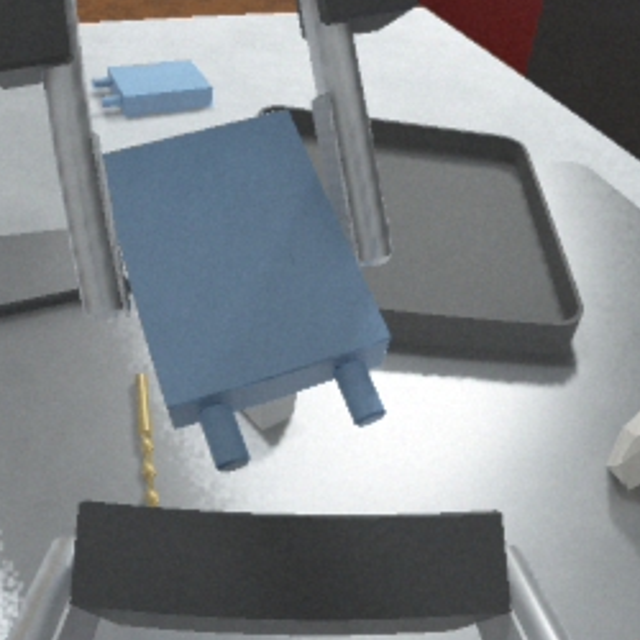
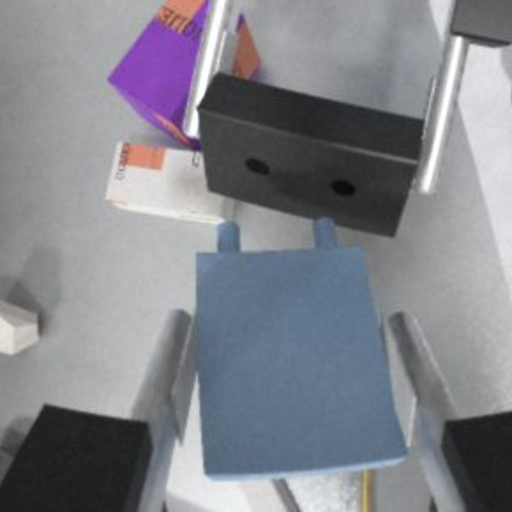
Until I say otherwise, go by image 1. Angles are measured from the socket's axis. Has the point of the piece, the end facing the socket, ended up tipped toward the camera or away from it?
Away from it

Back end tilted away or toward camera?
toward

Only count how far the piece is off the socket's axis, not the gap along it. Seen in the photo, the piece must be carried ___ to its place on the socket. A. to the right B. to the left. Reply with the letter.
B

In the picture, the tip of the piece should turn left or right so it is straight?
left

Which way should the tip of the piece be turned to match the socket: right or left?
Left

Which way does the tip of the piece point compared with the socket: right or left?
Right
